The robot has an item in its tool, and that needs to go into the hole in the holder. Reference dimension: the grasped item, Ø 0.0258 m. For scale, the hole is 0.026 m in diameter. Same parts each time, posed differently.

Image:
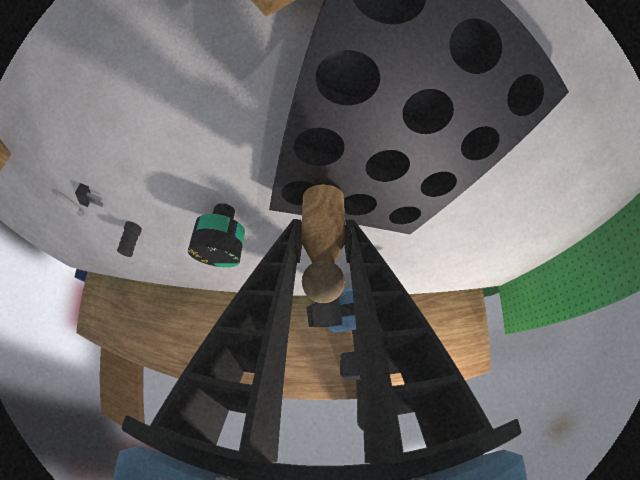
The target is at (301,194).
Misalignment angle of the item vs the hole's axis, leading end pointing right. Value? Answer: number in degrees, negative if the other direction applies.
-0.3
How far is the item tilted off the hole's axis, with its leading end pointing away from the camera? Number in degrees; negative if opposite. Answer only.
-2.0
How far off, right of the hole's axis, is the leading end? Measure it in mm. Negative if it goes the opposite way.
14
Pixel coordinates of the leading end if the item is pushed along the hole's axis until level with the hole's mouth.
(323,194)

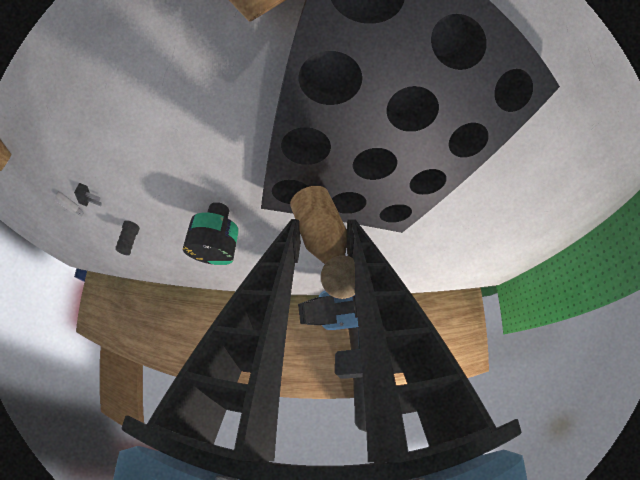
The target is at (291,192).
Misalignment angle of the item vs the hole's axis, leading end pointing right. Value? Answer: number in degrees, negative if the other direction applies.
-20.0
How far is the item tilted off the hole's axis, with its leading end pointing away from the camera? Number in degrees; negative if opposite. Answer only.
4.1
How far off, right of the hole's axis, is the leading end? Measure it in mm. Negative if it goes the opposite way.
12
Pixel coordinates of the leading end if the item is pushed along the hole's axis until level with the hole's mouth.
(309,192)

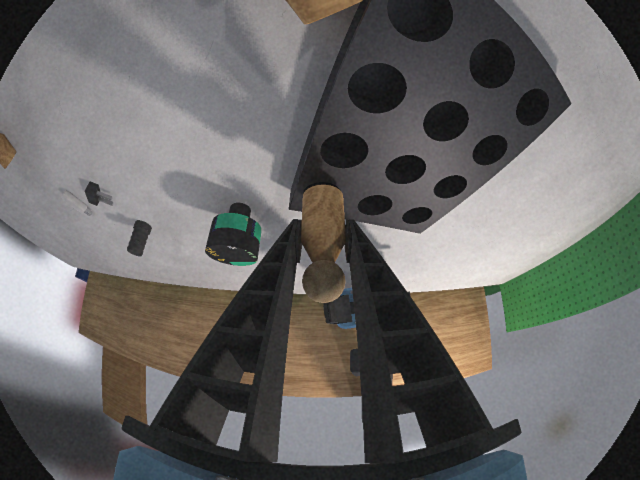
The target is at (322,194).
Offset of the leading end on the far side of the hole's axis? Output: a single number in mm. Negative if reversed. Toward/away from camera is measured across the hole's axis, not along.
-5
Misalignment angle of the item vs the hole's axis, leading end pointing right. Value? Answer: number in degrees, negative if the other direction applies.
-0.7
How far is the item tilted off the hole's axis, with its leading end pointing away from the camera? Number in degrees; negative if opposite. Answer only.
-0.9
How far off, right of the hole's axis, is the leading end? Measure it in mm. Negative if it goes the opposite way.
0
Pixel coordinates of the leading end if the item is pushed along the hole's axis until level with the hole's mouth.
(323,190)

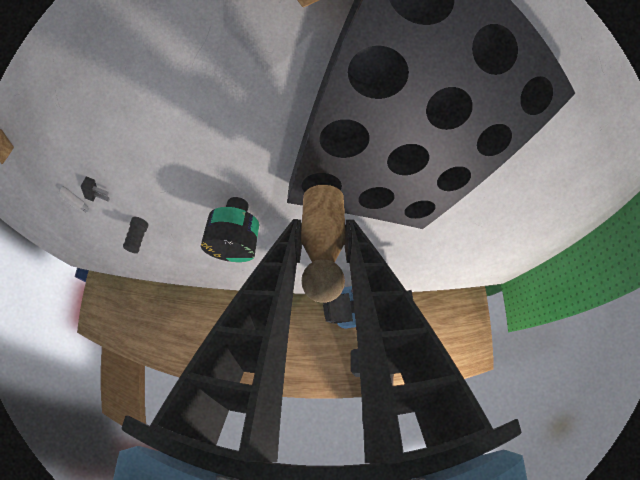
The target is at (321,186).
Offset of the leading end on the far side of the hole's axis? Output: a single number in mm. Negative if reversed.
3
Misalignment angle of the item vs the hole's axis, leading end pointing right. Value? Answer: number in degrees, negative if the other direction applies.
0.0
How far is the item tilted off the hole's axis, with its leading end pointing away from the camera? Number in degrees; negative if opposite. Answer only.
0.0
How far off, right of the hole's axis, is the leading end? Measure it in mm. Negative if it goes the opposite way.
1
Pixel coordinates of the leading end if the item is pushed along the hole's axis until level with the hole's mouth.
(323,189)
